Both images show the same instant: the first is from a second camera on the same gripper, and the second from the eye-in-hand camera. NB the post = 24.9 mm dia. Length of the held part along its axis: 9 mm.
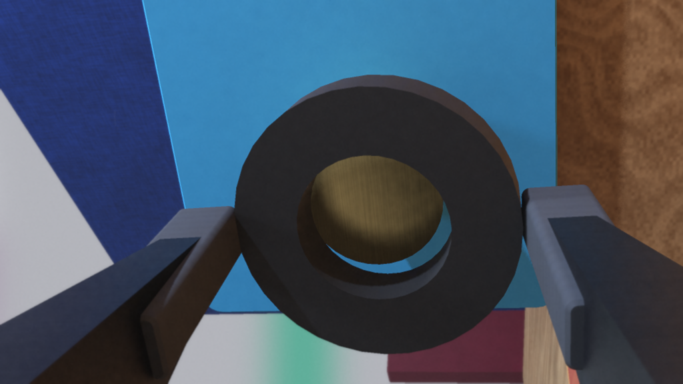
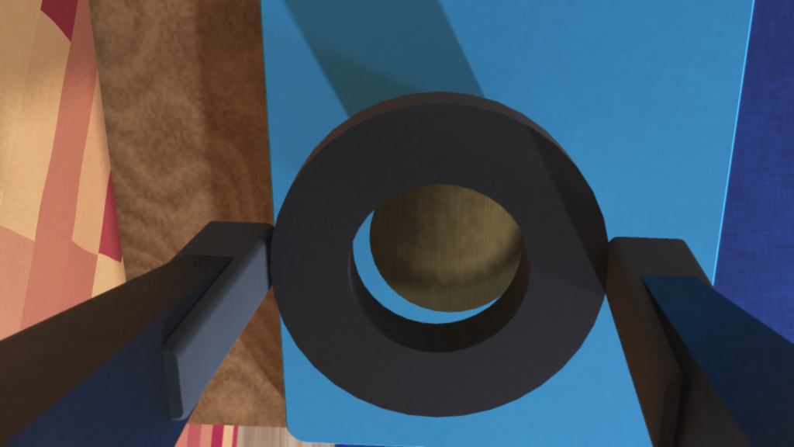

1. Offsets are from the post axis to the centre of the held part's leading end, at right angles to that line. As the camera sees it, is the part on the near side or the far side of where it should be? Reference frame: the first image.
the near side

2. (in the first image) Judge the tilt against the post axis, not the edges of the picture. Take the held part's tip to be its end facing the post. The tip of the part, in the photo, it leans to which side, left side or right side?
right

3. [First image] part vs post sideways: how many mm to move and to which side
2 mm, left
